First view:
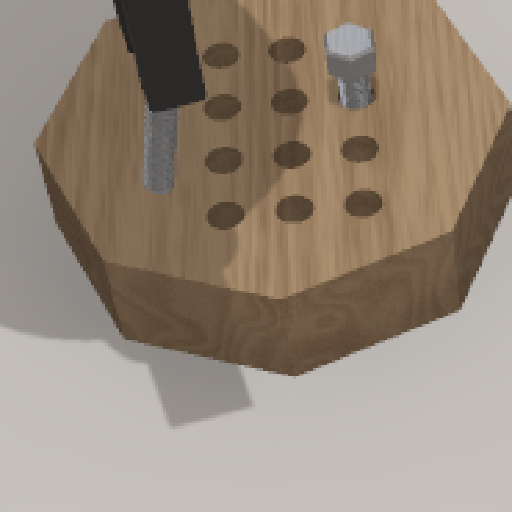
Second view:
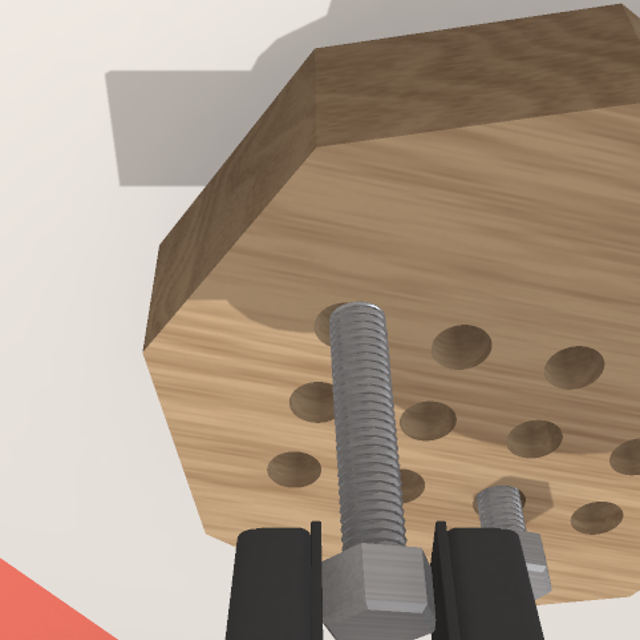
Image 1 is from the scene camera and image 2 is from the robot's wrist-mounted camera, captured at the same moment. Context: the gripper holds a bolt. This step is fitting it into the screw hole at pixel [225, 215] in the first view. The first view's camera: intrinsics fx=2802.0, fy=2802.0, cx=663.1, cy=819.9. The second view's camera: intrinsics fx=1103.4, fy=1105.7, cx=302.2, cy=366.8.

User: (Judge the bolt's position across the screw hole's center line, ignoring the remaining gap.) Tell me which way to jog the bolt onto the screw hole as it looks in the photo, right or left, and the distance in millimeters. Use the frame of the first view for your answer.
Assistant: Right, 10.8 millimeters

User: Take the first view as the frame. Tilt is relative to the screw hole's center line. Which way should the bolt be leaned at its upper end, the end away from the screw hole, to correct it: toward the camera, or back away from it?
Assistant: Toward the camera

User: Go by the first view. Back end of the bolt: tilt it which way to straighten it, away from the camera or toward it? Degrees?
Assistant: Toward the camera, 3°

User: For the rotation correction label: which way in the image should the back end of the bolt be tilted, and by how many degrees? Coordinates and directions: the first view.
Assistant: Left, 12°

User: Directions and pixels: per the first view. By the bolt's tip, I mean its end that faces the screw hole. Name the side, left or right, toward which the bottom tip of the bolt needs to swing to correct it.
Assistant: right

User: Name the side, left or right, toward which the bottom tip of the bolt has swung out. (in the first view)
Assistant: left
